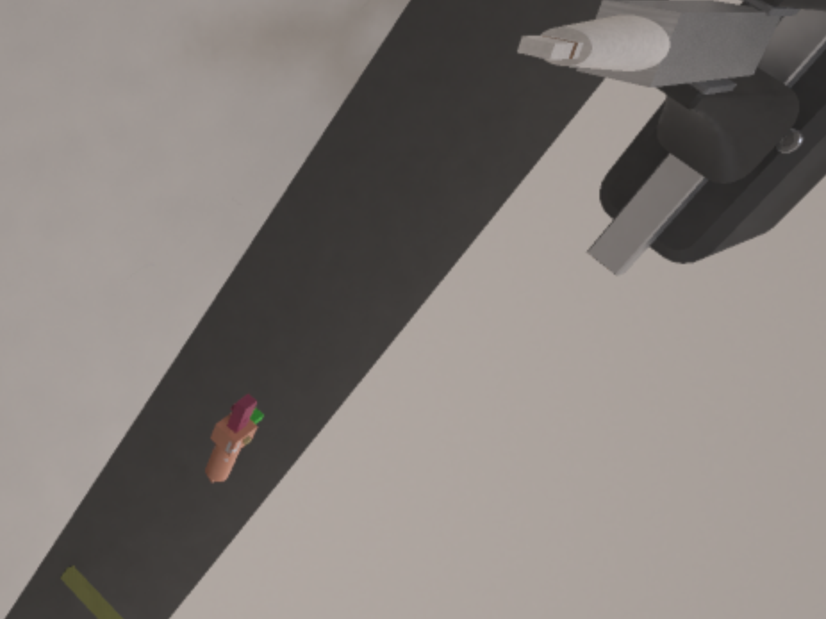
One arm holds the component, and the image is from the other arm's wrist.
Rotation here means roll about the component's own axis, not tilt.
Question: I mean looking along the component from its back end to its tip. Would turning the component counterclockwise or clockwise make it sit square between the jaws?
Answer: Counterclockwise
